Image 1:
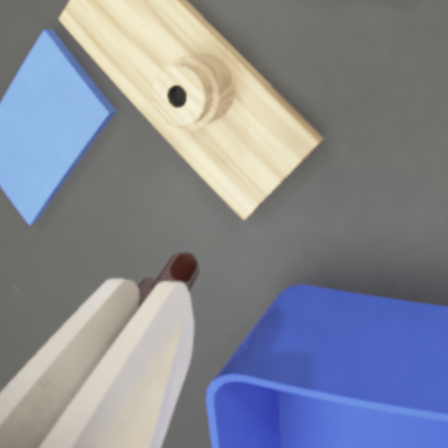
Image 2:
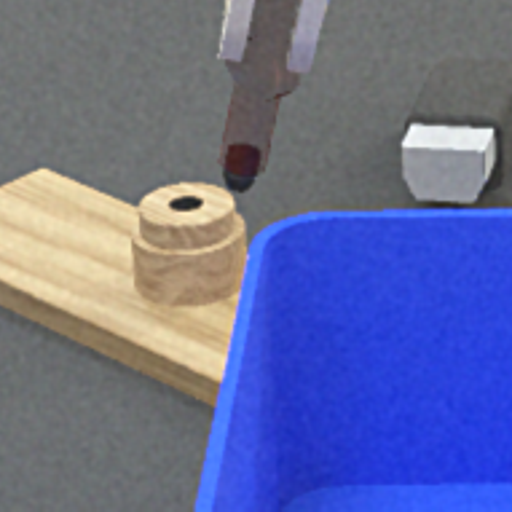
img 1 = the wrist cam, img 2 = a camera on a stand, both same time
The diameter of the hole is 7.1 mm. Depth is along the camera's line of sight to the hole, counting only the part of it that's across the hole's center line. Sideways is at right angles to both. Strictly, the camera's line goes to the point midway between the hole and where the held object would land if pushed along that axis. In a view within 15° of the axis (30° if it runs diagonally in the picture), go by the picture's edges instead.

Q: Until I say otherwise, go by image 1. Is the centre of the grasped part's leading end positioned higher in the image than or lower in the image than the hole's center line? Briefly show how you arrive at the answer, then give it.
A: Tip at (188, 259), hole at (177, 96)
Gap along the axis ≈ 25.3 mm
Pushed straight in, it lands at (224, 229)
Its miss has a component of 139.7 px down in the image
Scale that way ≈ 3.06 px/mm
Offset = 139.7 / 3.06 = 45.7 mm
So: lower
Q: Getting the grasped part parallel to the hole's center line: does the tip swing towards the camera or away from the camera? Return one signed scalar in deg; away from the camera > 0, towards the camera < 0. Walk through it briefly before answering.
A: Tip at (188, 259)
10 mm back along its center line: (179, 275)
If it were straight, that would be at (171, 274)
The difference has a component of 5.2 px towards the camera
At about 2.67 px/mm, that's 5.2 / 2.67 = 1.9 mm
Its tail end leans asin(1.9 / 10) = 11° that way, so its tip points away from the camera
So: -11
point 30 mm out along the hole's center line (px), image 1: (122, 113)
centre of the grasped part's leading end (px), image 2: (237, 186)
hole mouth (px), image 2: (186, 203)
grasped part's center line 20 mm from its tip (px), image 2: (255, 97)
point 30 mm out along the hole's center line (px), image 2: (178, 76)
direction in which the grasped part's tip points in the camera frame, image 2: [-0.22, 0.91, 0.34]
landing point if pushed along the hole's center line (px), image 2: (243, 299)
